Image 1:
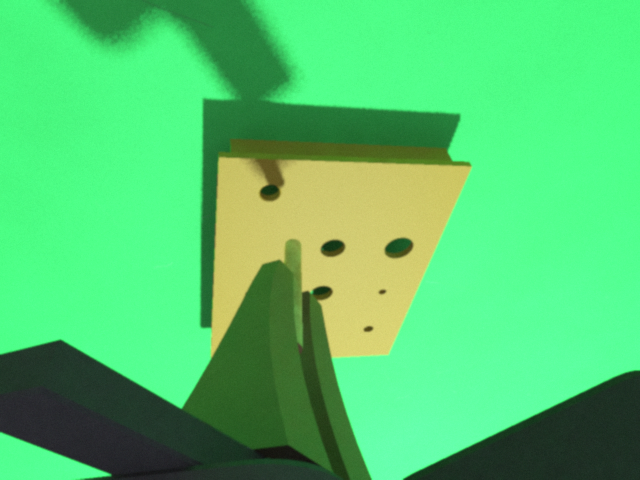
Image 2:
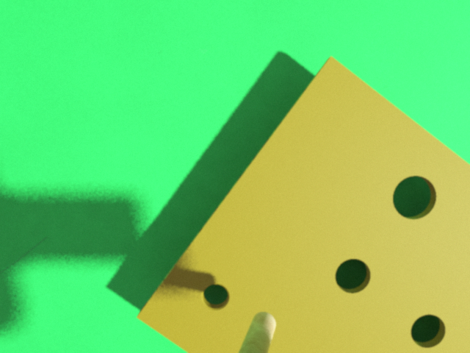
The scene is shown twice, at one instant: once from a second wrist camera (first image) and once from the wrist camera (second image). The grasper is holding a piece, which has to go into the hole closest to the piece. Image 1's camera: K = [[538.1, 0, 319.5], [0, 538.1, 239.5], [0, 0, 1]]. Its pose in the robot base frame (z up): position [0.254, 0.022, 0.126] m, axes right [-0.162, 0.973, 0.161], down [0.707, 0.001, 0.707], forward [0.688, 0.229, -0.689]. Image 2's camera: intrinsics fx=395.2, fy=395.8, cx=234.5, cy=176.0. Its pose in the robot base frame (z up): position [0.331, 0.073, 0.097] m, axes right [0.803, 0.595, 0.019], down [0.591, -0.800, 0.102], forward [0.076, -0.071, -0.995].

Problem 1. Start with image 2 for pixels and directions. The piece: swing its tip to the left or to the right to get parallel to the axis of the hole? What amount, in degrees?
Left, 15°
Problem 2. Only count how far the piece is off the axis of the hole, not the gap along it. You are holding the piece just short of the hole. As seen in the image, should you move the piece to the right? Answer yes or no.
No
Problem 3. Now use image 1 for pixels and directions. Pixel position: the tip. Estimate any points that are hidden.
[293, 245]
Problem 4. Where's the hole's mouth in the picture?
[270, 193]
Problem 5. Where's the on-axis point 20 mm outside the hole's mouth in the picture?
[277, 244]
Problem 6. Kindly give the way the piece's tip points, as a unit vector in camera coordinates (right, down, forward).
[-0.03, -0.54, 0.84]
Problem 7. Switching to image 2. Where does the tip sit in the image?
[264, 323]
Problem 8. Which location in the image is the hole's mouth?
[215, 296]
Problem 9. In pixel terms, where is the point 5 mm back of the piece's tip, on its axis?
[259, 335]
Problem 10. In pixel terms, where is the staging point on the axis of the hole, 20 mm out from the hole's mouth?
[212, 343]
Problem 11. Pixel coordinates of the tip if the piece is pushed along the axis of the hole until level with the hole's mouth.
[258, 296]
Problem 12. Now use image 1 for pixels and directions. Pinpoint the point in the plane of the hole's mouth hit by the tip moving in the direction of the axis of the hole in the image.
[287, 214]
